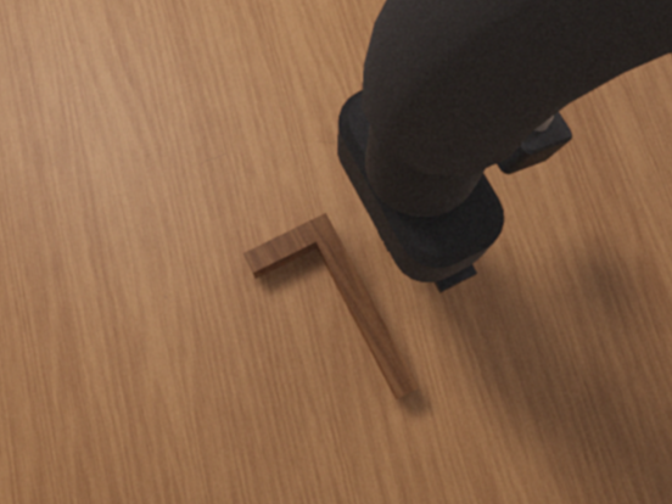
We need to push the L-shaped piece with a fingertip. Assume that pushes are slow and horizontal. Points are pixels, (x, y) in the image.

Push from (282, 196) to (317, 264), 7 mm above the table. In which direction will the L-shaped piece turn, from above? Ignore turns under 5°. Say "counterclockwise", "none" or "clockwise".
none
